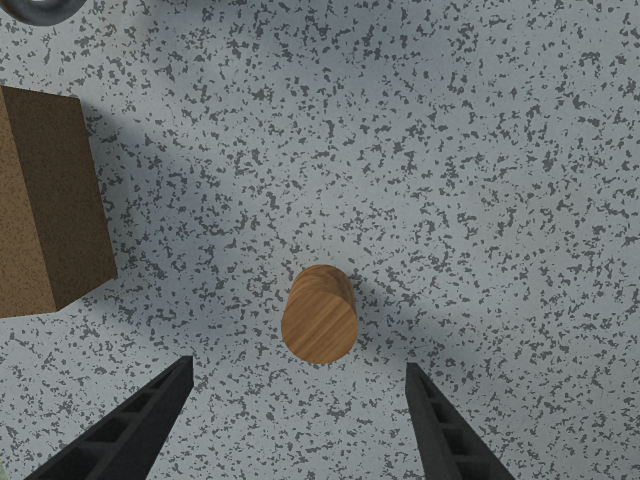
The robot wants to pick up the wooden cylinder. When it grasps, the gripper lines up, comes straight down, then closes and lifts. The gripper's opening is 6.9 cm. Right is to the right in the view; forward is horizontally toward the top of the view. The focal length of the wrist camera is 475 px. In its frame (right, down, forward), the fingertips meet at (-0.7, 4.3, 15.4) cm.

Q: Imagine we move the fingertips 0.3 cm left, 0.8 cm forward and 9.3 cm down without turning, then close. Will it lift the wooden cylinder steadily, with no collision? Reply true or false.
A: false

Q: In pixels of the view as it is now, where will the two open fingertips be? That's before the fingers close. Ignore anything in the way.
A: (239, 271) and (373, 275)
